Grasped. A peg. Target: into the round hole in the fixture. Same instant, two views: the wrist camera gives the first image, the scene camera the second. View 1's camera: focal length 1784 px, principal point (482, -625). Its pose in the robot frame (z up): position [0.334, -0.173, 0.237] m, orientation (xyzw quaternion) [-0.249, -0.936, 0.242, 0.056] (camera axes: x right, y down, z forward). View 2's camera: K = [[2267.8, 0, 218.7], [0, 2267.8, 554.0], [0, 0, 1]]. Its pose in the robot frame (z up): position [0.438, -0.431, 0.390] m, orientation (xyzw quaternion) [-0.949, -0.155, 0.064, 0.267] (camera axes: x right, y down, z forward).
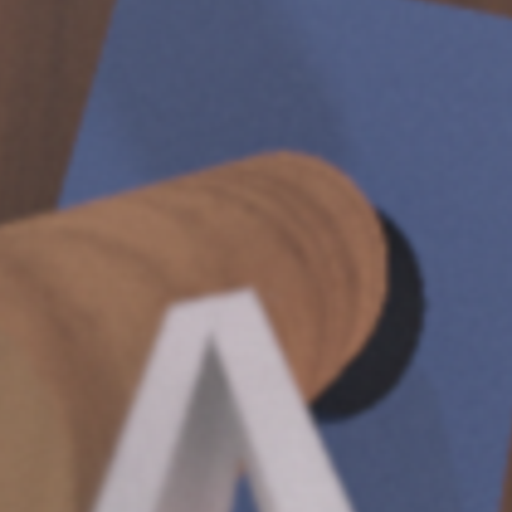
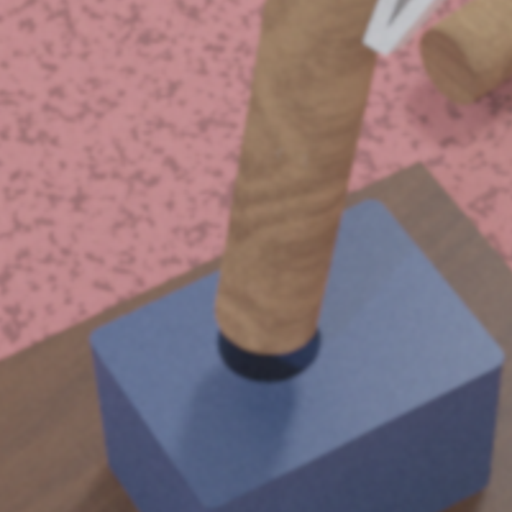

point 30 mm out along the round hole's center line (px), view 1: (286, 296)
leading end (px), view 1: (279, 268)
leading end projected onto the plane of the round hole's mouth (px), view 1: (295, 274)
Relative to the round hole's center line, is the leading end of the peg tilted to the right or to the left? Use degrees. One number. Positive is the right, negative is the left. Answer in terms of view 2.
-9
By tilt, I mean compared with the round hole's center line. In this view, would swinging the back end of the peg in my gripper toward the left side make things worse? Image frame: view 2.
No
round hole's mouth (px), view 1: (321, 305)
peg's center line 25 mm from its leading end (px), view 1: (218, 306)
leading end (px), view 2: (266, 312)
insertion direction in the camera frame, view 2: [0.04, 0.53, 0.85]
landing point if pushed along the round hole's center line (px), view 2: (268, 356)
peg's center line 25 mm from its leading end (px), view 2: (284, 220)
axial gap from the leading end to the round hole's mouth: 13.4 mm
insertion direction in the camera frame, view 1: [0.02, 0.48, 0.88]
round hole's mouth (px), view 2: (269, 340)
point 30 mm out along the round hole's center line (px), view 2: (265, 239)
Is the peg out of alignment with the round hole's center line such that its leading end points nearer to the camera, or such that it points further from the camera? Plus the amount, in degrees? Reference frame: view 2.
2 degrees nearer
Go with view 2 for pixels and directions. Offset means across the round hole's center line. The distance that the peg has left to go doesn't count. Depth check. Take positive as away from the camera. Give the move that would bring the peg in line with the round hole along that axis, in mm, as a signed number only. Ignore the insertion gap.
+3.7
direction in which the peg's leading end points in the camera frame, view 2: [-0.11, 0.56, 0.82]
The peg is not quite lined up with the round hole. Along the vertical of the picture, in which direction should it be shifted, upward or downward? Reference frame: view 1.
Downward
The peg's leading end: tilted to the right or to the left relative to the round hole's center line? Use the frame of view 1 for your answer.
right
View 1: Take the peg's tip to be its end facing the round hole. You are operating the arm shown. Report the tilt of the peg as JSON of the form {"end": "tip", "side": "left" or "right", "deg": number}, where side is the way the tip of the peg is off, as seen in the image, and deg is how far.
{"end": "tip", "side": "right", "deg": 4}
